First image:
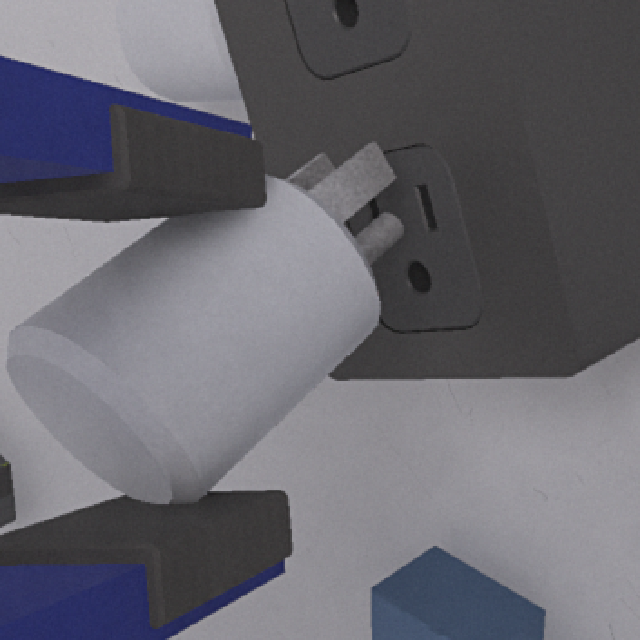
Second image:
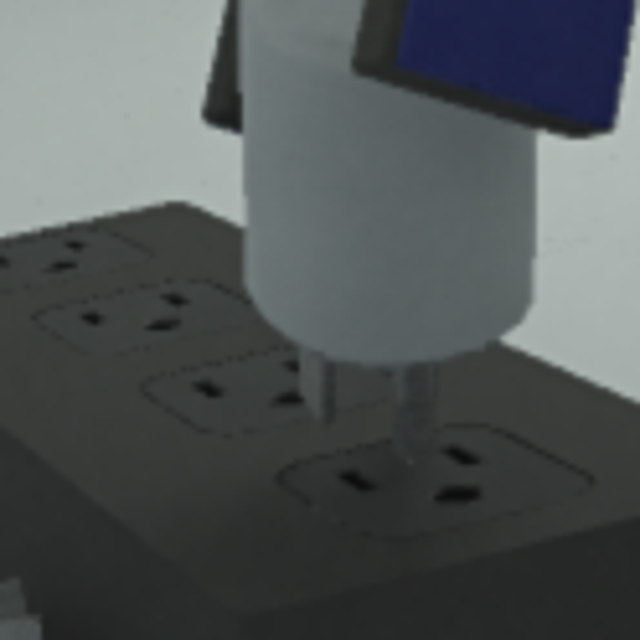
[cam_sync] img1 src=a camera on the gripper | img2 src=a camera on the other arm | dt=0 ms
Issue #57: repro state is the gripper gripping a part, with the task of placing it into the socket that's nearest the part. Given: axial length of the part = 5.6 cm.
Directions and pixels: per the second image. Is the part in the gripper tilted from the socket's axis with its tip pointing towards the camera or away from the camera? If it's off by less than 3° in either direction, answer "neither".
away
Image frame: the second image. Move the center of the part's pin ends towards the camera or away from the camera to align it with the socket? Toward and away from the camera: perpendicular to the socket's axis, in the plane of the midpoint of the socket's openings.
towards
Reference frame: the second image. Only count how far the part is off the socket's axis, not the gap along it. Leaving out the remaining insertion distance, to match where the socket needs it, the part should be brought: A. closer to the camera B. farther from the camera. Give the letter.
A
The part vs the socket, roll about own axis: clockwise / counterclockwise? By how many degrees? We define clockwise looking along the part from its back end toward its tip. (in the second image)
clockwise, 1°
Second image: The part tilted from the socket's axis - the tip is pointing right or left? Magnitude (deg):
left, 7°
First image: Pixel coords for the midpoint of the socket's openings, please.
(408, 243)
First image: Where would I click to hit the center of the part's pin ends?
(375, 192)
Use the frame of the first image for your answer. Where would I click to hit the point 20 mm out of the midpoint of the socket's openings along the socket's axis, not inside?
(309, 276)
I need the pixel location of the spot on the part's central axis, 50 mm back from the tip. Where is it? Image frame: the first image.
(126, 401)
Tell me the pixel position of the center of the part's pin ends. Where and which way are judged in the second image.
(389, 423)
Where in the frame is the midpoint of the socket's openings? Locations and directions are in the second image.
(431, 479)
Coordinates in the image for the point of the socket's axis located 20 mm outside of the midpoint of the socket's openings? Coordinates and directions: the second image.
(405, 299)
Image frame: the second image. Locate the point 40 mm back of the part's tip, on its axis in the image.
(388, 114)
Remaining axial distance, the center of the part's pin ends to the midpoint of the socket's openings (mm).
4 mm
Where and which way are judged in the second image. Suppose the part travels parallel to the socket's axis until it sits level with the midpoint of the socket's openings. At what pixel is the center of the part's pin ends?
(393, 457)
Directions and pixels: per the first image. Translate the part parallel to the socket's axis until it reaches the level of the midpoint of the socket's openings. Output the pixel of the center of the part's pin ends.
(393, 187)
